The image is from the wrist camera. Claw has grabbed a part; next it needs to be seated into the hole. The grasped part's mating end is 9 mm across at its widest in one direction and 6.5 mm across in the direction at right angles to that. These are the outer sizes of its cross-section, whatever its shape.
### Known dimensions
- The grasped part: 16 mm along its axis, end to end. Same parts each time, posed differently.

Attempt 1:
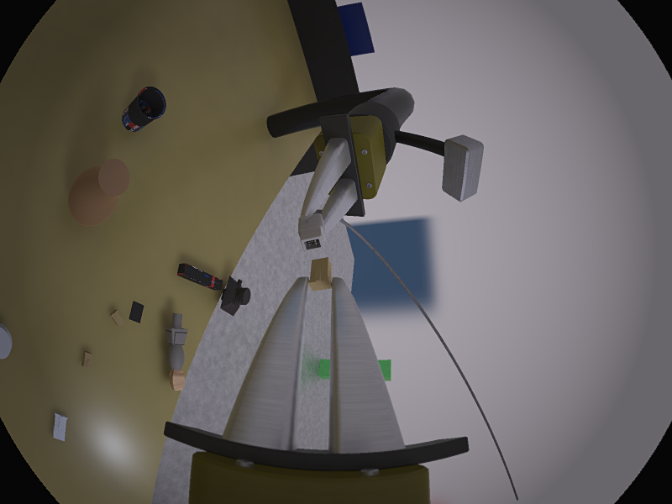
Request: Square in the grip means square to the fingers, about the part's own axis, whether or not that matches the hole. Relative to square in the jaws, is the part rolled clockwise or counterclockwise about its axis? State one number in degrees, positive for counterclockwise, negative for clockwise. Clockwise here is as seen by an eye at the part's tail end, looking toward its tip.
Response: 16

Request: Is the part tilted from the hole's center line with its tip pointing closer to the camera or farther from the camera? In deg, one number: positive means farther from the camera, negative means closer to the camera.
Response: -2

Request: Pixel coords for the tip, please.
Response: (321, 262)

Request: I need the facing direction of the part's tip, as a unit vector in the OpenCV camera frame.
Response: [0.01, -0.70, 0.71]

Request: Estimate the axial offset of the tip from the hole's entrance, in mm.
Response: 19.3

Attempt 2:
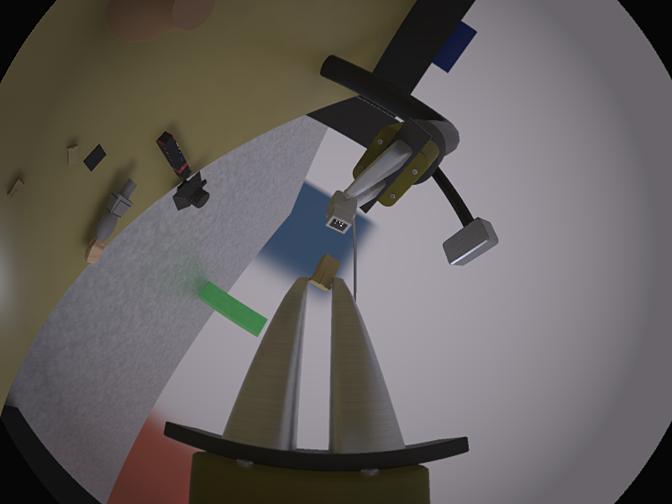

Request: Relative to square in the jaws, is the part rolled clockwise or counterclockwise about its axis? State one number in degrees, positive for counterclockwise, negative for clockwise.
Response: -27

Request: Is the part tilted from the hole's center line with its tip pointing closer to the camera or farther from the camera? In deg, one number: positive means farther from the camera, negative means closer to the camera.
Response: -15

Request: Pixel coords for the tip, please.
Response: (331, 259)

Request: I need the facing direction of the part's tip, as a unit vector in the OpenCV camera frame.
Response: [0.40, -0.82, 0.40]

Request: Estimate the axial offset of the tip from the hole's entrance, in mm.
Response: 25.2

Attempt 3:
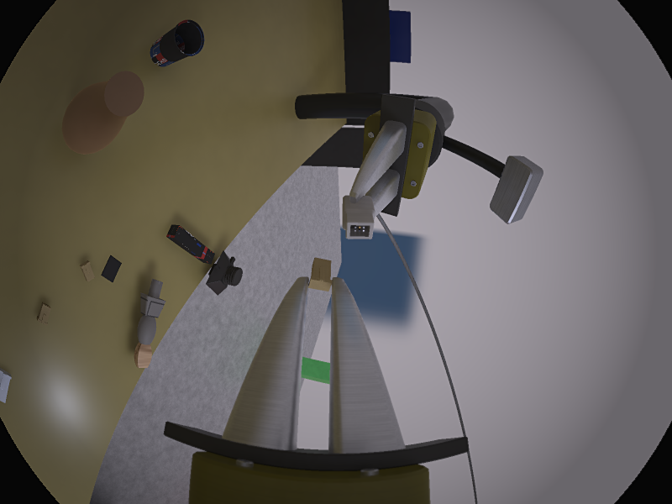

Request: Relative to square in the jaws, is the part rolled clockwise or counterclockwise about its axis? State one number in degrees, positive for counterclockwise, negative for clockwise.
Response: -15

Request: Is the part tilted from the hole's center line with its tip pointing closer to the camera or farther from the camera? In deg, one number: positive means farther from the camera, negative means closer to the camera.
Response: 0

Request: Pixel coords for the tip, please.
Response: (321, 262)

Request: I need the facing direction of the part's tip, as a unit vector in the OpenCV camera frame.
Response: [0.01, -0.68, 0.73]

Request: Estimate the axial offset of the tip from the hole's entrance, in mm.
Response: 0.2

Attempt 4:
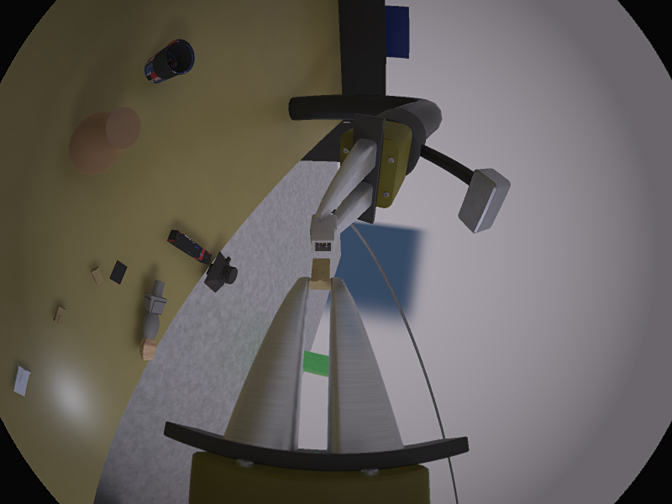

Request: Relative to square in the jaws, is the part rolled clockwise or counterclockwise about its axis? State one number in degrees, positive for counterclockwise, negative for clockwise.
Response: 0

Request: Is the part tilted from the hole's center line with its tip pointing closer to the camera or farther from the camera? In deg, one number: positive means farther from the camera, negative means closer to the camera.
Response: 0

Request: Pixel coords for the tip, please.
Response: (321, 262)

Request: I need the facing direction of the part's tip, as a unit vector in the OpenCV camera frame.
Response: [0.01, -0.70, 0.71]

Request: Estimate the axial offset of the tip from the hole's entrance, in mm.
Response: 11.8

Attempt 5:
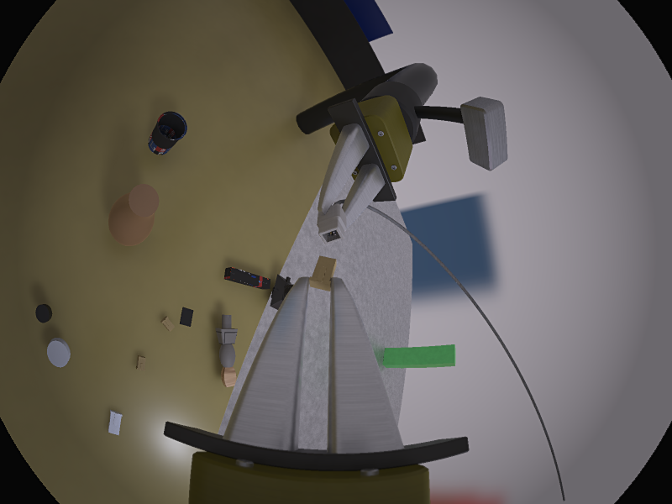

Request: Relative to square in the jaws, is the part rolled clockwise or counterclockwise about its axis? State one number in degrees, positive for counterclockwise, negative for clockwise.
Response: 0

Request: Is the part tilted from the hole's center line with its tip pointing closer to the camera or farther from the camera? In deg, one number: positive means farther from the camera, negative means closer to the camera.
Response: -9

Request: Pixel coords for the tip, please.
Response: (328, 260)

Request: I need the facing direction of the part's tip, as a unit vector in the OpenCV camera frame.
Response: [0.24, -0.77, 0.59]

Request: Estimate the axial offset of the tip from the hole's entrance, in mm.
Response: 21.0

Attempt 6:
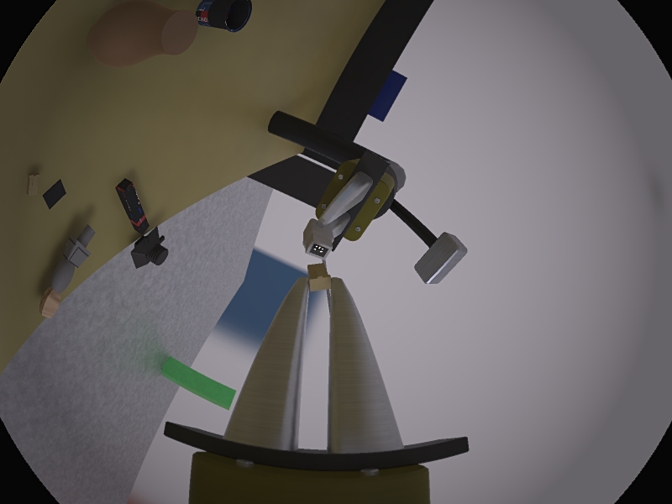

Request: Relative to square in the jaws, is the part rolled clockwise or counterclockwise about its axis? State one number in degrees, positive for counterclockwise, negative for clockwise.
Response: 2

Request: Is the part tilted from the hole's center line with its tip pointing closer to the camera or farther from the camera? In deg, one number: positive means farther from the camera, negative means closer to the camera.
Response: 11

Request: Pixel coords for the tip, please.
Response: (315, 268)

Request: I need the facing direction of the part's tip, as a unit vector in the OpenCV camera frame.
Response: [-0.22, -0.41, 0.89]

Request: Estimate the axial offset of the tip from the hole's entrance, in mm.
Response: 10.8

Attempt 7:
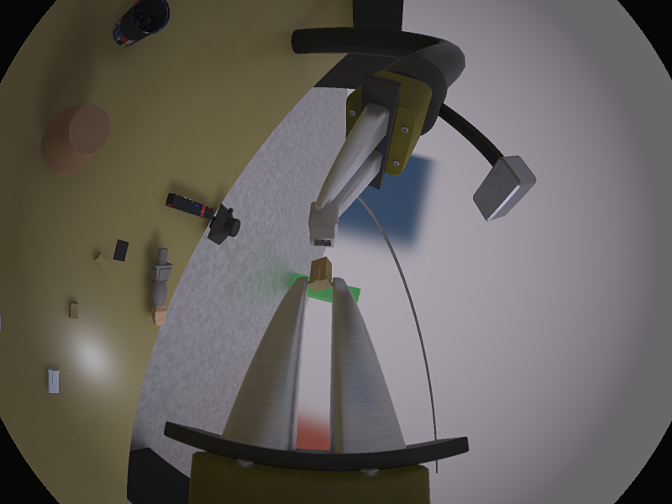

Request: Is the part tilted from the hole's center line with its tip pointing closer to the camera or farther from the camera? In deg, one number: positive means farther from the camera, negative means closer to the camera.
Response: 19

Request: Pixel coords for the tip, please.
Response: (321, 262)

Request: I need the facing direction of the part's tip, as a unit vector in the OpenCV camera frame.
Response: [0.01, -0.70, 0.71]

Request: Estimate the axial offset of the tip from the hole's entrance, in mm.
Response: 9.4
